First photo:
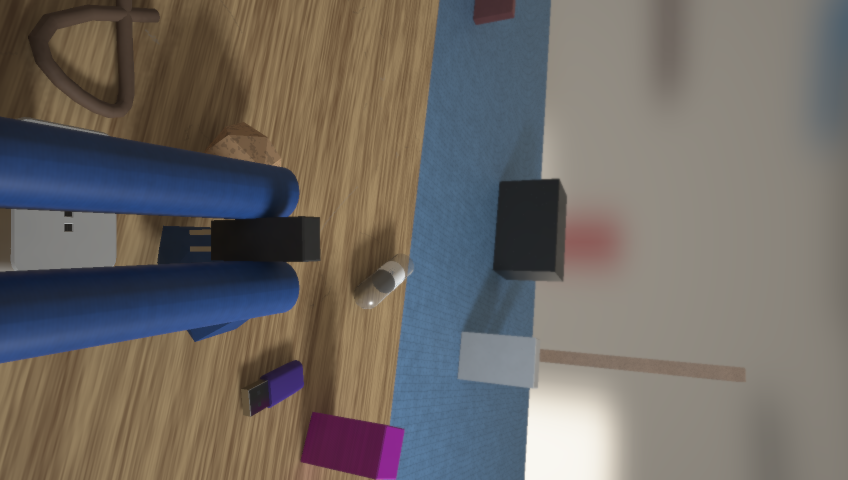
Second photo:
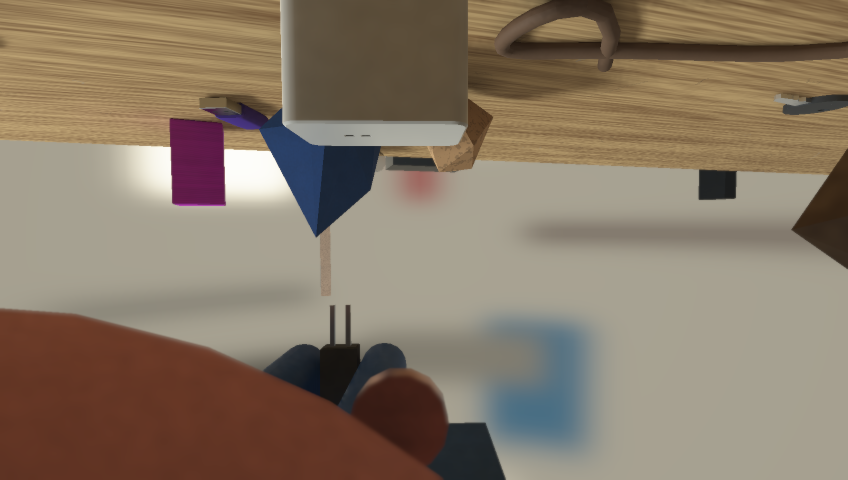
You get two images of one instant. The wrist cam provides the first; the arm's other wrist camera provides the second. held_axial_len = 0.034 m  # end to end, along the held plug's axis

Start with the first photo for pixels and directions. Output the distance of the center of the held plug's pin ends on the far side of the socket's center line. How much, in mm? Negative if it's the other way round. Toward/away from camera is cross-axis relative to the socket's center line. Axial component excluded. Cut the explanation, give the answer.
3.3

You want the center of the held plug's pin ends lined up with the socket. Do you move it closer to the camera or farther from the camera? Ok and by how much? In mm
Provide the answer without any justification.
closer, 3.3 mm

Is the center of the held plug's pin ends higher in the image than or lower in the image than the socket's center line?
lower

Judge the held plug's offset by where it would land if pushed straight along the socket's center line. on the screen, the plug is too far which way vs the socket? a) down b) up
a

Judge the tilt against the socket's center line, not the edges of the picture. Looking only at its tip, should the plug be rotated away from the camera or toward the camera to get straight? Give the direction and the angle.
Toward the camera, 6°

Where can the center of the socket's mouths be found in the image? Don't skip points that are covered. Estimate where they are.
(68, 220)

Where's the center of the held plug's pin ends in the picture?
(192, 240)

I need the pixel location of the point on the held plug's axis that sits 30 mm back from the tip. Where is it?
(294, 239)

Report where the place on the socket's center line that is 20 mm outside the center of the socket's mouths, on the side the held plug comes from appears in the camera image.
(124, 218)

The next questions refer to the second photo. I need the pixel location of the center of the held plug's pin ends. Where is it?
(340, 304)

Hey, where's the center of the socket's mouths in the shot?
(357, 136)

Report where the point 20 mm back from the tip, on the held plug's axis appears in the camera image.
(340, 395)

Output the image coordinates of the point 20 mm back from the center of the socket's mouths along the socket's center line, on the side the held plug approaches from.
(358, 230)

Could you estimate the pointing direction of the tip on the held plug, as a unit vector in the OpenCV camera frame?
[-0.02, -1.00, 0.06]

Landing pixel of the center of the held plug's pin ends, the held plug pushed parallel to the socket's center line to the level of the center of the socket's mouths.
(337, 139)

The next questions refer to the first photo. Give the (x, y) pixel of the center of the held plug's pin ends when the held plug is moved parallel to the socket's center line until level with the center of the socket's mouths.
(83, 240)

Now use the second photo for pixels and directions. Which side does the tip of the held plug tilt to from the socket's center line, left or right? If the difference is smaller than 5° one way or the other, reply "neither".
neither

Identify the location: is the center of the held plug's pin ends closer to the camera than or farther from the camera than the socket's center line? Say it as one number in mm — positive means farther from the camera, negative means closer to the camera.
4.2

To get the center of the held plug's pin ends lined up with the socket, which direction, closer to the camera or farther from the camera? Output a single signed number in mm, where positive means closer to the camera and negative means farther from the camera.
4.2
